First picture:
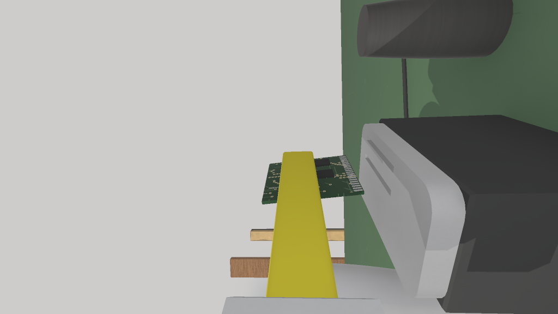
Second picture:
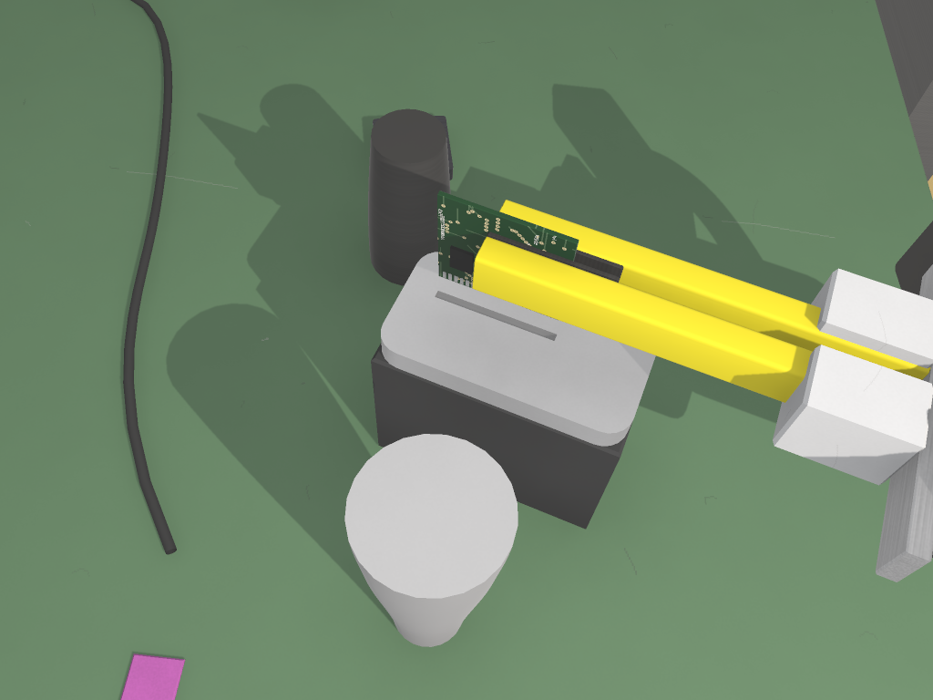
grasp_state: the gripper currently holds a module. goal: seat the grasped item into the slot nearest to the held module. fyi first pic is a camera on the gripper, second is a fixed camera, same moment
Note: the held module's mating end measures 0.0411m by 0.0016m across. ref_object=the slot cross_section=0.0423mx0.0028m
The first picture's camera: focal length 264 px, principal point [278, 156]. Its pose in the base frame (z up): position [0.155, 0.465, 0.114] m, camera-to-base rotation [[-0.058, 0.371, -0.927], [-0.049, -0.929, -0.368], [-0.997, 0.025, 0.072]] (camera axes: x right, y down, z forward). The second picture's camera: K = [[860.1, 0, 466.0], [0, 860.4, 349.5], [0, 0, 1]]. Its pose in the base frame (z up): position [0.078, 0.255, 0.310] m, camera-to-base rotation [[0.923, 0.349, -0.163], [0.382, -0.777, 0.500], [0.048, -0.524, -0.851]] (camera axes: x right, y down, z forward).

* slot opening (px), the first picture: [376, 171]
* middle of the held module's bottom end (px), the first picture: [353, 171]
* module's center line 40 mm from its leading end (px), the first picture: [272, 180]
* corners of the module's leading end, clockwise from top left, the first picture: [345, 155], [364, 190], [364, 194], [346, 157]
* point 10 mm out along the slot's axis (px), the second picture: [497, 297]
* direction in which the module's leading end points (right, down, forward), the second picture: [-0.02, 0.45, 0.90]
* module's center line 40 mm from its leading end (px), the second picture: [506, 223]
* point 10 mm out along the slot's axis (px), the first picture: [355, 172]
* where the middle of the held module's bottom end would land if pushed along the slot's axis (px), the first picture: [376, 171]
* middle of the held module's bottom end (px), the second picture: [498, 296]
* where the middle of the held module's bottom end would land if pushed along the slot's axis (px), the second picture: [496, 315]

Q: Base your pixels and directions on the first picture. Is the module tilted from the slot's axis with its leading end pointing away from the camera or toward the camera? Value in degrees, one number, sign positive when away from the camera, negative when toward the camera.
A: -2
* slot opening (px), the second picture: [495, 315]
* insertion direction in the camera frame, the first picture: [1.00, -0.02, -0.07]
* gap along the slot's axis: 10.8 mm

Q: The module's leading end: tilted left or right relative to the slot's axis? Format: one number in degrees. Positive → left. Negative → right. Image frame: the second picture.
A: -1
